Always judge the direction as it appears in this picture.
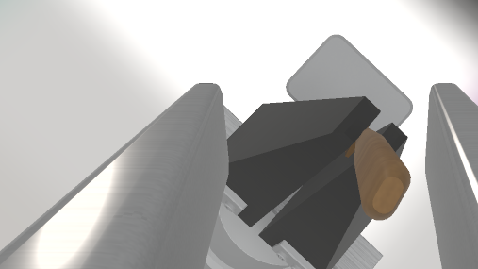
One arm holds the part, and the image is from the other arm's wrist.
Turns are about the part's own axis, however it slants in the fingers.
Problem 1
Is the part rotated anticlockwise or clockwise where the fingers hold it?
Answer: Anticlockwise
